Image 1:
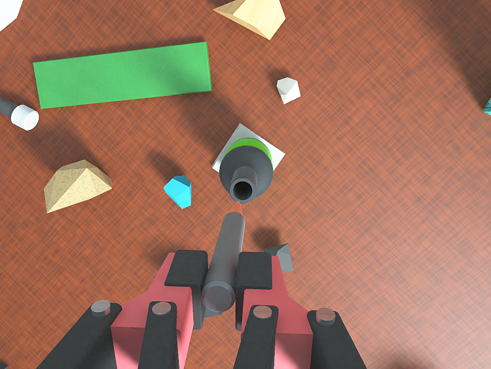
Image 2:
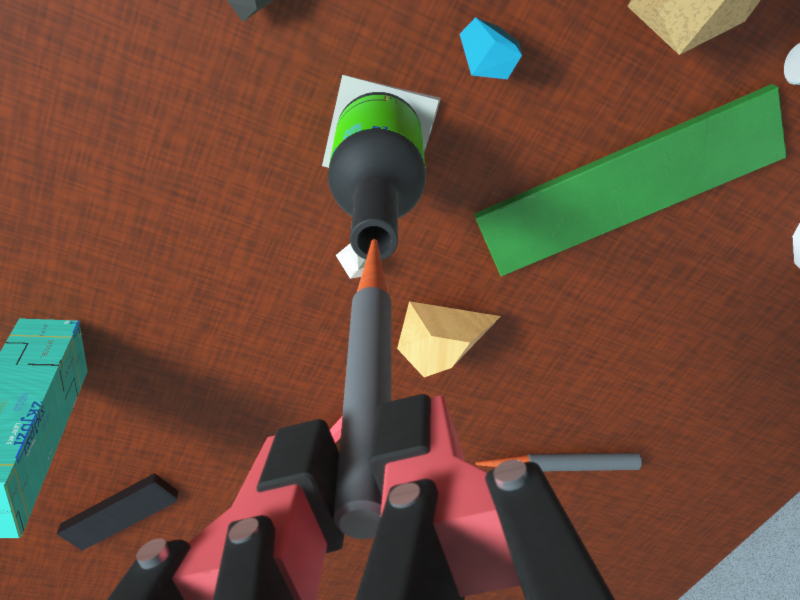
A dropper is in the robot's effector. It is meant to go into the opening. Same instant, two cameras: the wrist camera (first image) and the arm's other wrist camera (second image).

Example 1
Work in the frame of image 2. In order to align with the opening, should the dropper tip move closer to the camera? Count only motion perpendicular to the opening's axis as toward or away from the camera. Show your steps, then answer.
Image 2: tip at [374, 241], opening at [374, 241]
Image 1: tip at [238, 202], opening at [242, 190]
Let g be the gap along the axis, d the offset away from image 2's camera, and s the offset to the right in image 2
s ≈ 0.1 mm
In image 2 it looks 0.2 mm out along the axis: 0.49 g + 0.87 d = 0.2
In image 1 it looks 6.3 mm out along the axis: 0.25 g - 0.95 d - 0.18 s = 6.3
Solving: g = 8.3 mm, d = -4.5 mm
=> No
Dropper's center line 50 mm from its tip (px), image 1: [230, 238]
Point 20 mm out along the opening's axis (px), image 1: [240, 201]
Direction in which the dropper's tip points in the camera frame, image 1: [0.05, -0.23, 0.97]
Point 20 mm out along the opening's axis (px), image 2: [372, 277]
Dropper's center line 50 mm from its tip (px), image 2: [369, 352]
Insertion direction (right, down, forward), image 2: [0.00, -0.55, 0.83]
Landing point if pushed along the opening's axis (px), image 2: [375, 227]
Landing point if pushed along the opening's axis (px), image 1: [239, 198]
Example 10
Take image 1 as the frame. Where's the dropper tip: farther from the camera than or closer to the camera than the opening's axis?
Farther
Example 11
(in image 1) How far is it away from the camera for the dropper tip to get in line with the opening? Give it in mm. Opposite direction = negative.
-4.4
